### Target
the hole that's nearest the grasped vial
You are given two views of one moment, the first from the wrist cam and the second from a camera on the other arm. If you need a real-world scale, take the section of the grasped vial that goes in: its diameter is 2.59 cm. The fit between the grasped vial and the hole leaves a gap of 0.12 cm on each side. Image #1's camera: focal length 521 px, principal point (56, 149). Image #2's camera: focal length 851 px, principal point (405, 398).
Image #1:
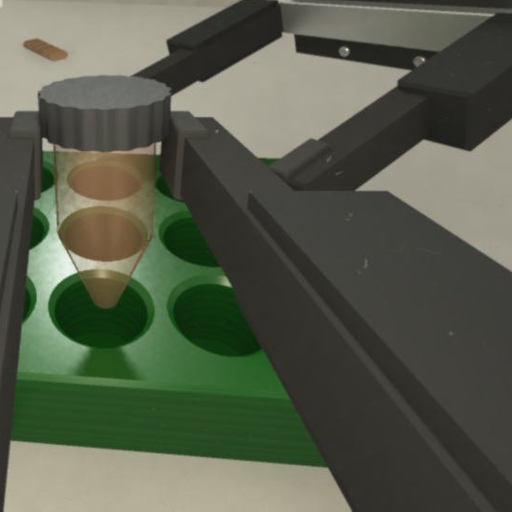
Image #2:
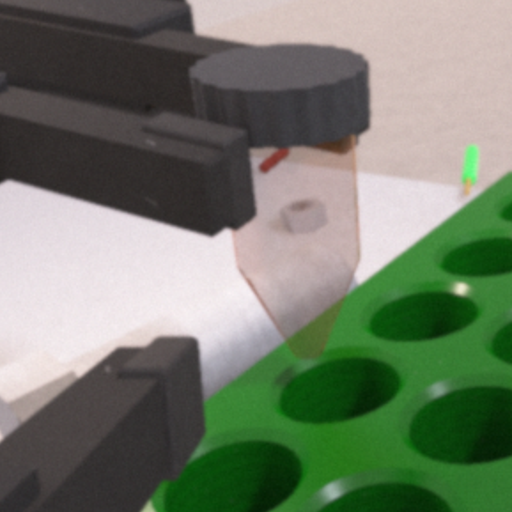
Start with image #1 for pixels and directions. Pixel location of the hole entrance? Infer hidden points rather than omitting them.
(101, 305)

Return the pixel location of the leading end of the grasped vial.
(105, 301)

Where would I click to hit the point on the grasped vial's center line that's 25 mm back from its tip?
(104, 224)

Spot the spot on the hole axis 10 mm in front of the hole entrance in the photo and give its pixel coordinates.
(101, 280)

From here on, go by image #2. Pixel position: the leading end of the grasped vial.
(308, 351)

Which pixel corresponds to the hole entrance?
(338, 382)

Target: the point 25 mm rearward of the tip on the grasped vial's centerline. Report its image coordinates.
(298, 250)

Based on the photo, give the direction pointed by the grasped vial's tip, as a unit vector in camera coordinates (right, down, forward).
[0.02, 0.81, 0.59]

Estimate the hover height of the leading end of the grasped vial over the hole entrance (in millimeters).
8

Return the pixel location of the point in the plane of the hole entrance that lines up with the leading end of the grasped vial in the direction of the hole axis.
(315, 380)

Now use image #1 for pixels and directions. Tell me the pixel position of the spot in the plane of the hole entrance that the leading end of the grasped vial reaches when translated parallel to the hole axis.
(104, 320)

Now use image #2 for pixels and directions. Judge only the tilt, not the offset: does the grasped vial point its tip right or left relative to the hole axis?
Left

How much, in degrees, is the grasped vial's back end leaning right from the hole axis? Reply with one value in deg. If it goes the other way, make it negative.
7

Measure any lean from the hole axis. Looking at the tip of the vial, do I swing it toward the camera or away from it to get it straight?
Toward

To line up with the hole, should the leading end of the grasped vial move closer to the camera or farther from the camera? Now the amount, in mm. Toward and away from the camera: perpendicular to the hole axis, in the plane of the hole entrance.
3 mm closer

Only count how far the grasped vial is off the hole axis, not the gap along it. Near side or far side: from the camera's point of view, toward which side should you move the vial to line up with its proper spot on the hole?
Near side

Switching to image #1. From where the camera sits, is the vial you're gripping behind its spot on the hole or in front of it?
In front

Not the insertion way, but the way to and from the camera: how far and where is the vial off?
6 mm too close to the camera

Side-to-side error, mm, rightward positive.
1 mm

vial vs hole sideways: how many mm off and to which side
1 mm, right

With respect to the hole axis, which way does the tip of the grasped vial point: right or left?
Right

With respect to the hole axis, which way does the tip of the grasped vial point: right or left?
Right
